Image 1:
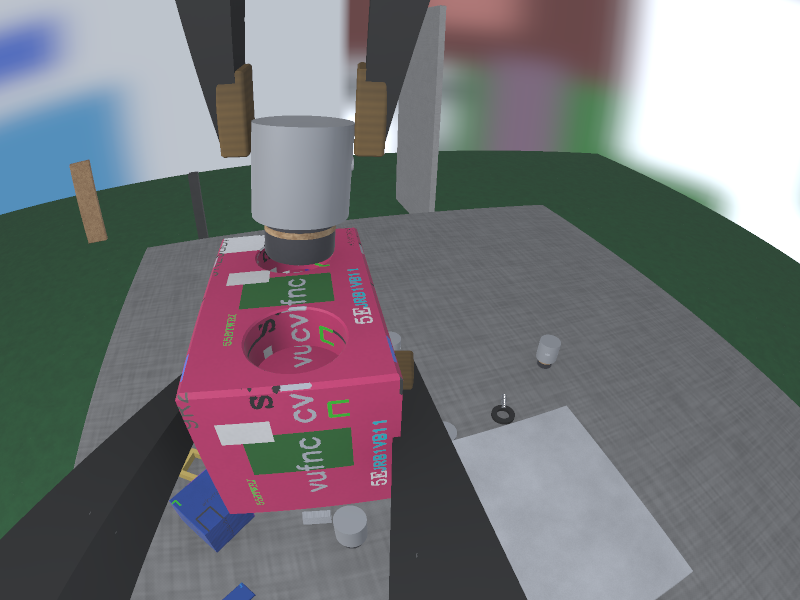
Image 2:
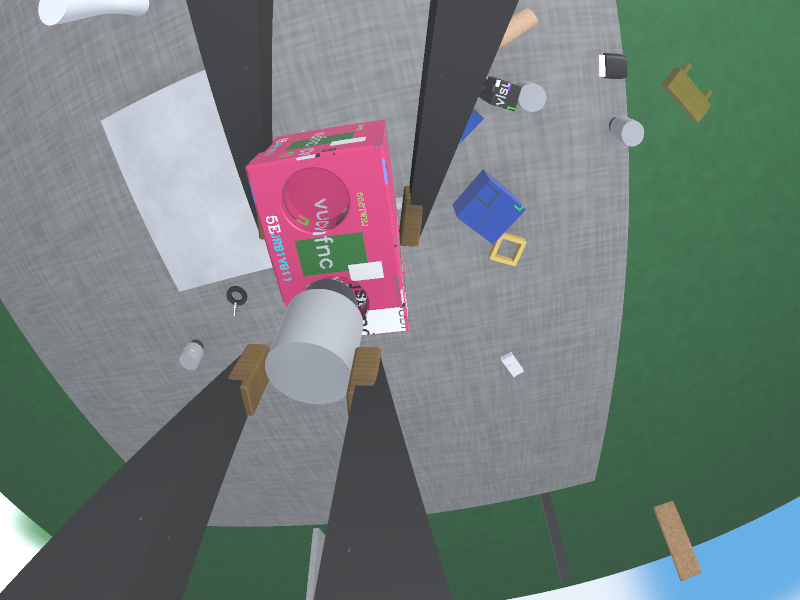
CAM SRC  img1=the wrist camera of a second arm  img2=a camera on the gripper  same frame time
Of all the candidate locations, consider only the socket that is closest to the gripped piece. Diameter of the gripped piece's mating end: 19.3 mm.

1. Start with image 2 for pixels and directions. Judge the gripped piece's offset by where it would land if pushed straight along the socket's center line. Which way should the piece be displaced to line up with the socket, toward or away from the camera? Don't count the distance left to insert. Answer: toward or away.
away

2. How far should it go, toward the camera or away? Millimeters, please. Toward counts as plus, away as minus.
-2.2 mm

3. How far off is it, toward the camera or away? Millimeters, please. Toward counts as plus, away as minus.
+2.2 mm

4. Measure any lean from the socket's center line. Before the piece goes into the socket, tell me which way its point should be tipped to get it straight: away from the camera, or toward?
Away

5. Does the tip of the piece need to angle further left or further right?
Further left

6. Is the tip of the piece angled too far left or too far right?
Too far right

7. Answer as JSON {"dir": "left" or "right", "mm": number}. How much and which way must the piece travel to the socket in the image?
{"dir": "right", "mm": 2.7}
